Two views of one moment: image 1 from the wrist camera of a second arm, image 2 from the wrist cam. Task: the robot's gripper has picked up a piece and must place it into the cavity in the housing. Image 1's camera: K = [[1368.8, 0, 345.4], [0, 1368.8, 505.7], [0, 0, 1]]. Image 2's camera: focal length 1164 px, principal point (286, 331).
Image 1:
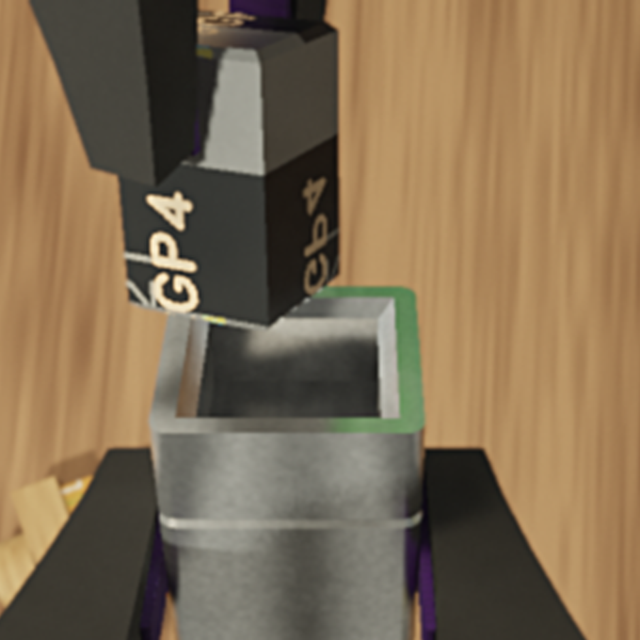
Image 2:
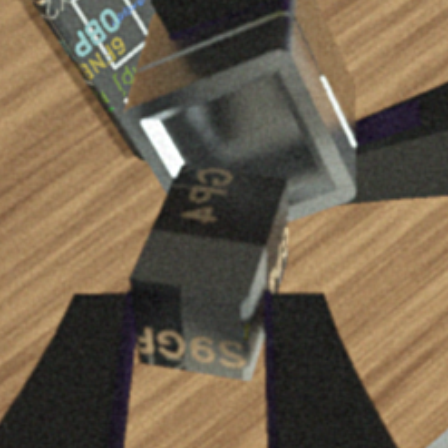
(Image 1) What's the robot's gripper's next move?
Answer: Tilt the piece's back end 10° toward the viewer, pivoting on its tip. Turn it 25° anticlockwise, as seen from its back end. Move the piece 5.2 mm to the right and 3.3 mm toward the viewer. Then slide it straight in.
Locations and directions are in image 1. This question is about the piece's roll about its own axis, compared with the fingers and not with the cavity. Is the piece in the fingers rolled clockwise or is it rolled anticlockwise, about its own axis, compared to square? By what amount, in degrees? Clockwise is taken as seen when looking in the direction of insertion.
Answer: Anticlockwise, 1°
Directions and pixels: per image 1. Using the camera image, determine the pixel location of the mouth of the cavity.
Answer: (290, 354)
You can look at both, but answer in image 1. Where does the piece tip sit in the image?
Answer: (237, 295)
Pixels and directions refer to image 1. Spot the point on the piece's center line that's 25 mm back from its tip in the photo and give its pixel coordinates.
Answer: (225, 40)
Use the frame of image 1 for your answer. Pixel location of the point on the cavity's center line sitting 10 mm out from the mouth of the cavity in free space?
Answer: (288, 268)
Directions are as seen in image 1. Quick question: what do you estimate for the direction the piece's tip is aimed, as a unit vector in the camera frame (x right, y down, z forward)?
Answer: [0.00, 0.86, 0.50]
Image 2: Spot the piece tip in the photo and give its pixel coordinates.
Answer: (236, 211)
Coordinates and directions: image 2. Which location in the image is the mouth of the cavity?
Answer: (241, 156)
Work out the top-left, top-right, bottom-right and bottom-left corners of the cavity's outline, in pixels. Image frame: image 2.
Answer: (156, 126), (272, 82), (323, 184), (213, 223)
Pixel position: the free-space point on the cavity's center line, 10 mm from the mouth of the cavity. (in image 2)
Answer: (235, 194)
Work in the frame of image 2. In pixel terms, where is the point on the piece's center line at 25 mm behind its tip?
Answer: (191, 330)
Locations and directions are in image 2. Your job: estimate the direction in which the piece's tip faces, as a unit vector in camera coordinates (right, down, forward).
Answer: [0.20, -0.69, 0.69]
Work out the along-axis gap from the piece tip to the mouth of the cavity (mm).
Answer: 5.2 mm
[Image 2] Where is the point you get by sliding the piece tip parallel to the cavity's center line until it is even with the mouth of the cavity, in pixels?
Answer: (239, 191)
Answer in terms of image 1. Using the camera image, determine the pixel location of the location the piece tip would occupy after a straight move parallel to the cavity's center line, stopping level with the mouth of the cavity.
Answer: (239, 338)
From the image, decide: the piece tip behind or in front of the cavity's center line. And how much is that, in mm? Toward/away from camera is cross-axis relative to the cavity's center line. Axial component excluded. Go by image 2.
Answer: Behind, 6.1 mm
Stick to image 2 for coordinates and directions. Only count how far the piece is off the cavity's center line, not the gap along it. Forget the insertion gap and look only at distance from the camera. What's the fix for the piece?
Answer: Move it toward the camera.
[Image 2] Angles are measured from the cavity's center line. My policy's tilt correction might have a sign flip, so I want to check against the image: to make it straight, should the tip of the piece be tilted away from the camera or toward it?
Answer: The tip should be tilted away from the camera.
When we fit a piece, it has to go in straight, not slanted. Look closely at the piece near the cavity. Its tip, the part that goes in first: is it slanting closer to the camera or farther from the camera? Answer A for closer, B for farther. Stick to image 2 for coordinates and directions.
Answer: A
